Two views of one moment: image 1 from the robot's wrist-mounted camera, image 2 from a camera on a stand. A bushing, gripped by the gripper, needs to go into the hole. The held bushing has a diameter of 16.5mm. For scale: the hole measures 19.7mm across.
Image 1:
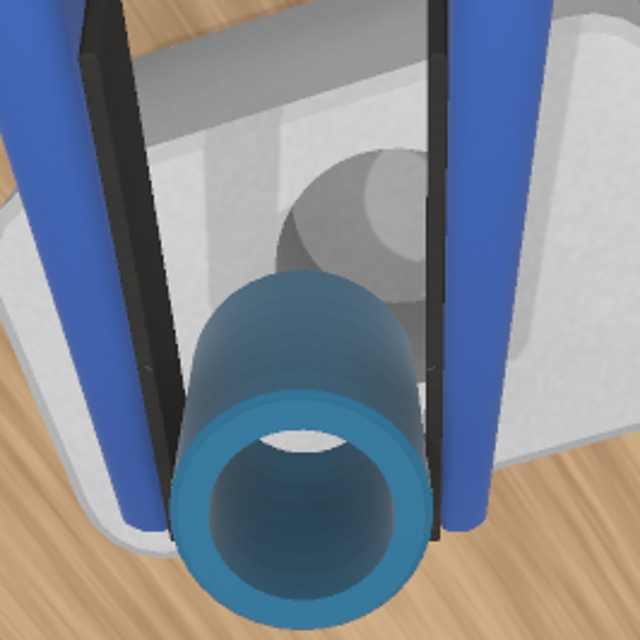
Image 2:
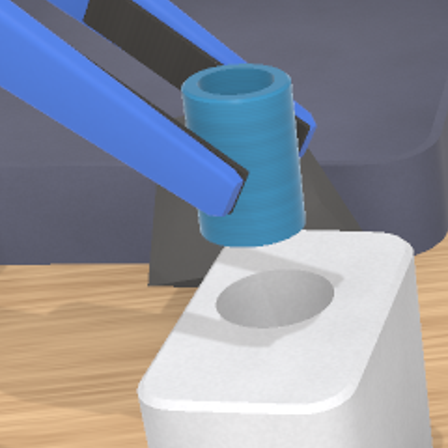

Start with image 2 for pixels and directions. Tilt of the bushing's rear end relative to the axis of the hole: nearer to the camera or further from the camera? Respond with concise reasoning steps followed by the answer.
Leading end at x=253, y=224
20 mm back along its center line: x=239, y=108
If it were straight, that would be at x=236, y=111
The difference has a component of 1.9 px further from the camera
At about 2.58 px/mm, that's 1.9 / 2.58 = 0.7 mm
Its rear end leans asin(0.7 / 20) = 2° that way, so its leading end points nearer to the camera
Answer: Further
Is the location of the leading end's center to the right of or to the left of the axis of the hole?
Left
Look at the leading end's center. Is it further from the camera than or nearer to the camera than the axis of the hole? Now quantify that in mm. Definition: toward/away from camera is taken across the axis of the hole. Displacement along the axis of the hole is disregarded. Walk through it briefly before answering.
Image 2: leading end at x=253, y=224, hole at x=275, y=297
Image 1: leading end at x=304, y=379, hole at x=396, y=270
Let g be the gap along the axis, d the offset away from image 2's camera, and s the offset to the right in image 2
s ≈ -1.8 mm
In image 2 it looks 12.1 mm out along the axis: 0.87 g + 0.49 d = 12.1
In image 1 it looks -6.6 mm across the axis (right is positive): 0.78 d + 0.62 s = -6.6
Solving: g = 17.9 mm, d = -7.0 mm
Answer: 7.0 mm nearer
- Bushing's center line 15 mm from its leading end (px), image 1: x=302, y=458
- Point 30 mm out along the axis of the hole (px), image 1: x=392, y=404
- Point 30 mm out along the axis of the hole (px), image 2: x=252, y=137
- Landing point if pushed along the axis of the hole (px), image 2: x=267, y=319
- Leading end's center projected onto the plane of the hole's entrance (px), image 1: x=315, y=302
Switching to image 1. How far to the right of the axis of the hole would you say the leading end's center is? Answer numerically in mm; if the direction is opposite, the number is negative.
-6.4
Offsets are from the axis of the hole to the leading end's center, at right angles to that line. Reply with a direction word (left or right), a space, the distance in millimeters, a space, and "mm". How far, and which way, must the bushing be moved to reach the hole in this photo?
right 6.4 mm
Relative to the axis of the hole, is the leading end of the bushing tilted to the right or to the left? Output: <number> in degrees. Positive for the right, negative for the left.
-3
